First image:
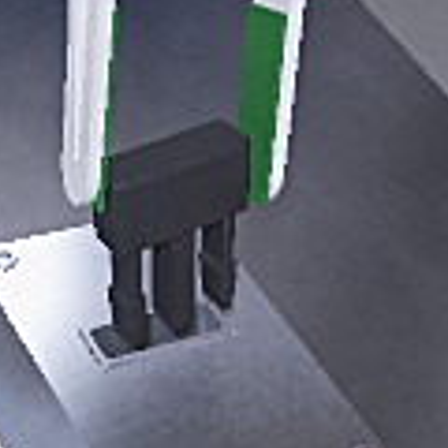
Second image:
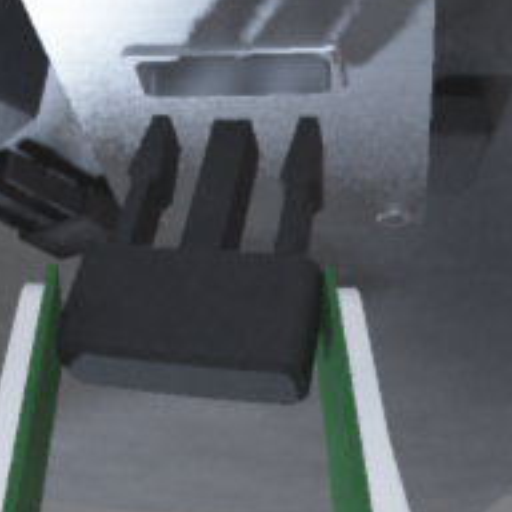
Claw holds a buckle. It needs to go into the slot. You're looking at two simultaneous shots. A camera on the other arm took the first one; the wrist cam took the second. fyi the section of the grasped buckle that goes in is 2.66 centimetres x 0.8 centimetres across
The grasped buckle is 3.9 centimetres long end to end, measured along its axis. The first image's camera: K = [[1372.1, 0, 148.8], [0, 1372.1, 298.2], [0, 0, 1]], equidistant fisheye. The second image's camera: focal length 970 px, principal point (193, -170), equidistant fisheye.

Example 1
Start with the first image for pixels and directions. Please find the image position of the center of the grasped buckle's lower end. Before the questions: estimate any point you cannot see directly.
(173, 317)
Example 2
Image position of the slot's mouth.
(157, 329)
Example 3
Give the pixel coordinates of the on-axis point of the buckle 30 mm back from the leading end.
(172, 192)
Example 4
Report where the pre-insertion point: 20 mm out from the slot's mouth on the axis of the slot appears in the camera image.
(171, 256)
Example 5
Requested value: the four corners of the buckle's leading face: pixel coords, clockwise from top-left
(112, 327), (211, 287), (233, 307), (133, 348)
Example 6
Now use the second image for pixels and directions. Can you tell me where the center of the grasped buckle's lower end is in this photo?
(238, 134)
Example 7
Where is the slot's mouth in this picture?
(233, 78)
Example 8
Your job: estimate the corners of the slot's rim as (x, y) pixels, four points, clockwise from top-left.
(132, 61), (329, 55), (333, 93), (145, 97)
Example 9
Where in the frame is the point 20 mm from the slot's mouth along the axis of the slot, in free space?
(223, 200)
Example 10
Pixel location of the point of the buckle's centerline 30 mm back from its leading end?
(192, 314)
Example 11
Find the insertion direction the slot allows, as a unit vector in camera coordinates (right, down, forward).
[0.09, -0.65, 0.75]
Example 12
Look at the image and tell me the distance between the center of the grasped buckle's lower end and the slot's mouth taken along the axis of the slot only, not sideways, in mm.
7 mm
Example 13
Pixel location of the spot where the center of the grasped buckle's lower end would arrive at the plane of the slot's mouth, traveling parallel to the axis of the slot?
(241, 94)
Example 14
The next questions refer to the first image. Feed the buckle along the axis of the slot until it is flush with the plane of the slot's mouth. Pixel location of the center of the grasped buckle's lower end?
(168, 341)
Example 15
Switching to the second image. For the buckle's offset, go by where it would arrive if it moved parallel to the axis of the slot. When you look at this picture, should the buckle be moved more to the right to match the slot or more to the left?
left
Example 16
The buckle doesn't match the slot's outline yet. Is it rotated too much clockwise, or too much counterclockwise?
It's rotated too much counterclockwise.
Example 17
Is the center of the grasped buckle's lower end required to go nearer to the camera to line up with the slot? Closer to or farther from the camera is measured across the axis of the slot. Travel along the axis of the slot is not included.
Yes
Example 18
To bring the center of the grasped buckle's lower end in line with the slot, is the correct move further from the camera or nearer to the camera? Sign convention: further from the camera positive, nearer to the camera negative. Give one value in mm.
-4
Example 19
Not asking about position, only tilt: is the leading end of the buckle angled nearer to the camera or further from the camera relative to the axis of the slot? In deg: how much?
Further, 8 deg
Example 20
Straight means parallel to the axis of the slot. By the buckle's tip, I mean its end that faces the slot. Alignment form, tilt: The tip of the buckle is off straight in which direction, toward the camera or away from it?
The tip is off straight by 8° away from the camera.
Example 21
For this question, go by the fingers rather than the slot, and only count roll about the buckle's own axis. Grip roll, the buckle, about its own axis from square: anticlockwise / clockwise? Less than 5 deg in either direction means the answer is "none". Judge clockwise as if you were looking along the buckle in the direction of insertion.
Anticlockwise
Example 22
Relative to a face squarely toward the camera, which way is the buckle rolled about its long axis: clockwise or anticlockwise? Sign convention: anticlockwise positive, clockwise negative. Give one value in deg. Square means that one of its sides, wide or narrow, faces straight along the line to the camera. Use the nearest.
19
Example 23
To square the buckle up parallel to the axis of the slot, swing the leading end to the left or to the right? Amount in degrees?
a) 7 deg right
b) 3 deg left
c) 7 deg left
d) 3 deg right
c
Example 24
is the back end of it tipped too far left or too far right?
left
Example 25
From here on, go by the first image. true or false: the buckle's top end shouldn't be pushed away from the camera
true
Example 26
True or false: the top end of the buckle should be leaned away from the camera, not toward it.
False
